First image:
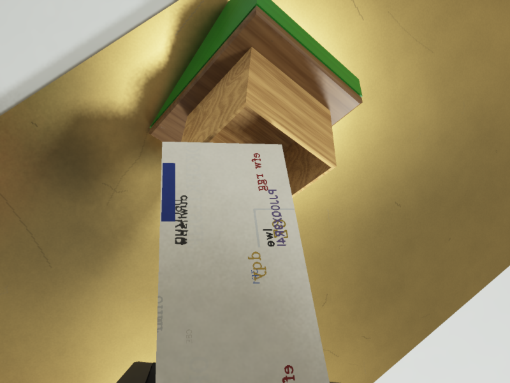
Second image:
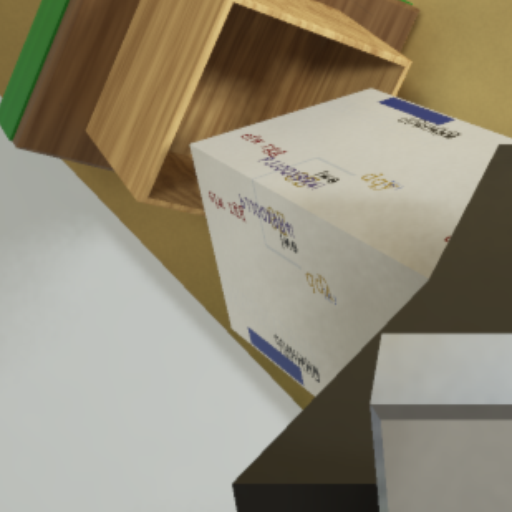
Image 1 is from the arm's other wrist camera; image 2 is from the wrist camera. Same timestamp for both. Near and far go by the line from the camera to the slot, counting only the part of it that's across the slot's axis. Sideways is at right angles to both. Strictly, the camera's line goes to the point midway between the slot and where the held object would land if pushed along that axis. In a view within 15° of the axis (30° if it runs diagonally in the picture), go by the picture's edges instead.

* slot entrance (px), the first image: [253, 169]
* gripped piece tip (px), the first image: [218, 181]
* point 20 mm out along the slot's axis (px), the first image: [250, 216]
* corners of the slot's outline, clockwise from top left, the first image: [178, 171], [246, 105], [331, 167], [259, 218]
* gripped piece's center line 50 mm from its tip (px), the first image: [230, 344]
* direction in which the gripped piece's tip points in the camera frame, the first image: [-0.11, -0.79, 0.60]
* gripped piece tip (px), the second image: [302, 206]
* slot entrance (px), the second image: [282, 129]
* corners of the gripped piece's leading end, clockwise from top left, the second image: [189, 144], [371, 88], [398, 260], [231, 328]
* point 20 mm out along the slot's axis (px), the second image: [334, 178]
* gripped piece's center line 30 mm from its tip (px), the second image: [396, 259]
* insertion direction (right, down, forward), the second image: [-0.56, -0.43, 0.71]
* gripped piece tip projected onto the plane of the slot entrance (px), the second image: [281, 184]
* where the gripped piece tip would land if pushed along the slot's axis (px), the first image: [221, 161]

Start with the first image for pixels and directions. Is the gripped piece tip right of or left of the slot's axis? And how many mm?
left, 10.5 mm

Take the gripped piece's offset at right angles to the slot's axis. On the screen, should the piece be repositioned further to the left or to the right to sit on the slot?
It should be repositioned further to the right.

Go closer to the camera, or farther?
Farther.

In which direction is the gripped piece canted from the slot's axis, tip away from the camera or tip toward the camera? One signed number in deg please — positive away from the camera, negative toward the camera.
-4.7

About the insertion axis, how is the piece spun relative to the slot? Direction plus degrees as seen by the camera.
CCW 32.2°

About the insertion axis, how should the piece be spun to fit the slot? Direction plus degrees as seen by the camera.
CW 32.2°

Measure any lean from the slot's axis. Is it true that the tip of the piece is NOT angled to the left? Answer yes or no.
no
